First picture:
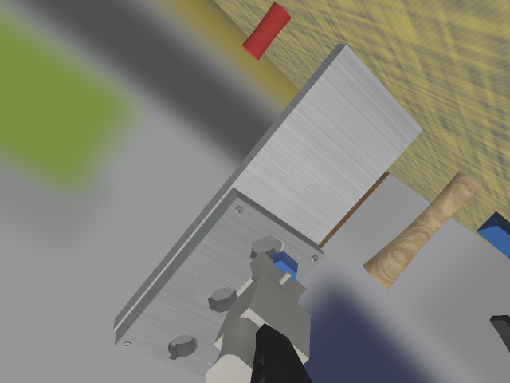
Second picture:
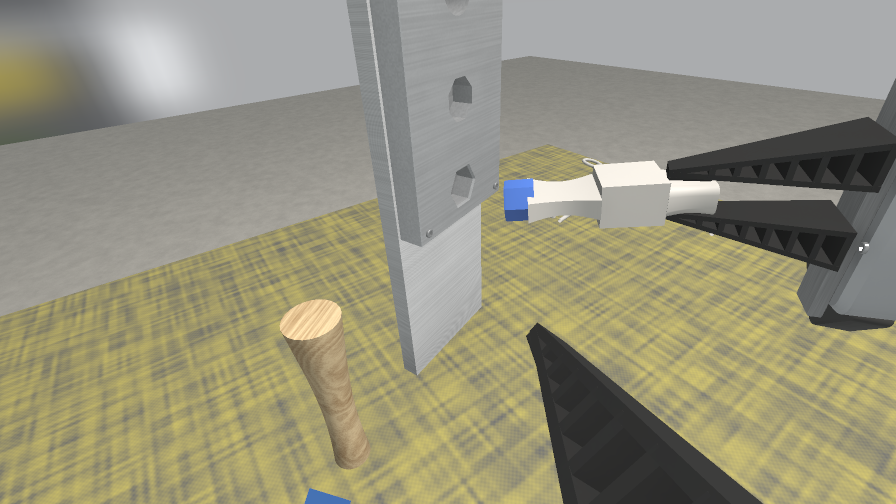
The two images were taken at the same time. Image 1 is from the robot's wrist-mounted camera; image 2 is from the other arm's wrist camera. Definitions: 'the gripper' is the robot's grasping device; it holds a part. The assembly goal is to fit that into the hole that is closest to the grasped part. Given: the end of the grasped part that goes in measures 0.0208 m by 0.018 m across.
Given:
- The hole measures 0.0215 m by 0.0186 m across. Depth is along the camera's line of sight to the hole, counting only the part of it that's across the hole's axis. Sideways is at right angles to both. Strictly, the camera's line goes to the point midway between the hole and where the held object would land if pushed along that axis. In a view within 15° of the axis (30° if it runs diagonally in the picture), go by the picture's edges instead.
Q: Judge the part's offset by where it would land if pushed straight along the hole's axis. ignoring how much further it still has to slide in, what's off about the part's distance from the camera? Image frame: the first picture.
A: it's too close
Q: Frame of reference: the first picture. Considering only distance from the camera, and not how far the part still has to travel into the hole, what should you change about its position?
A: Move it farther from the camera
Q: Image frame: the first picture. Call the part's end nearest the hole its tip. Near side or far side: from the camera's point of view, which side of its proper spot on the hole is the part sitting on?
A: Near side
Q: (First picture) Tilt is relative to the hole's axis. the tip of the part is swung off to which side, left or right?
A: right
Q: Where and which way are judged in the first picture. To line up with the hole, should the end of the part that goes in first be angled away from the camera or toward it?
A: toward
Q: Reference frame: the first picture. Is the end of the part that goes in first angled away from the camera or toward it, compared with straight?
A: away
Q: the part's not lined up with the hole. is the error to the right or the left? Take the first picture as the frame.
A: to the right
